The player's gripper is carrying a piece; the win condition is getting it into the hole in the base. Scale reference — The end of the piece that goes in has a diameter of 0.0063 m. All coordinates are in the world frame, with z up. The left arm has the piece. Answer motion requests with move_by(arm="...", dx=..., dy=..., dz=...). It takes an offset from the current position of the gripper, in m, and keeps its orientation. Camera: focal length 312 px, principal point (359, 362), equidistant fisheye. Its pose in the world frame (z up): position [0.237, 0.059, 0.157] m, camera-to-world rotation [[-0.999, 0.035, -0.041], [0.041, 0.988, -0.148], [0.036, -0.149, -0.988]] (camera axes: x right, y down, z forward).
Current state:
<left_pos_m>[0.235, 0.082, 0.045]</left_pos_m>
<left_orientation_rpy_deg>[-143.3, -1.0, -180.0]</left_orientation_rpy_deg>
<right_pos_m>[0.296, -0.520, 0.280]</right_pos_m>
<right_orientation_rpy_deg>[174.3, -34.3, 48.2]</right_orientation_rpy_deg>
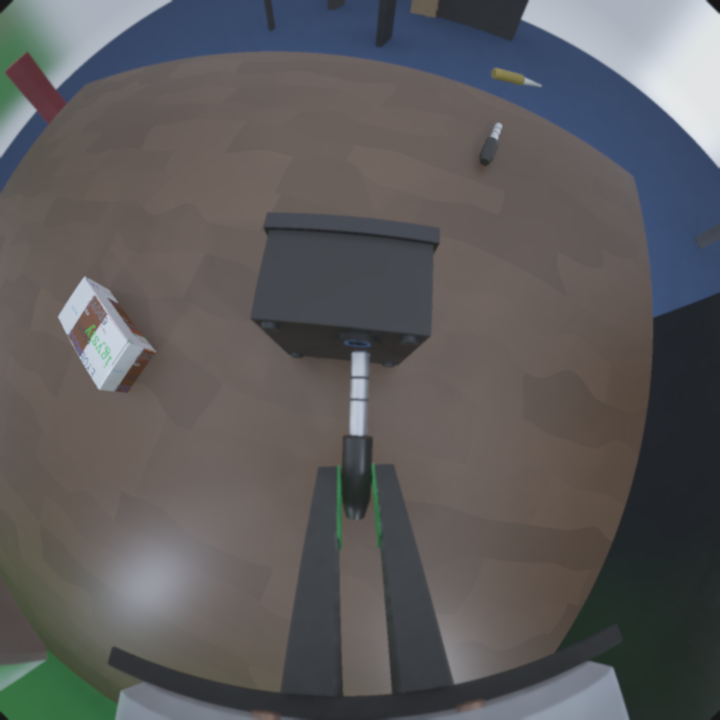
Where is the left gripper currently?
[0.235, 0.082, 0.045]
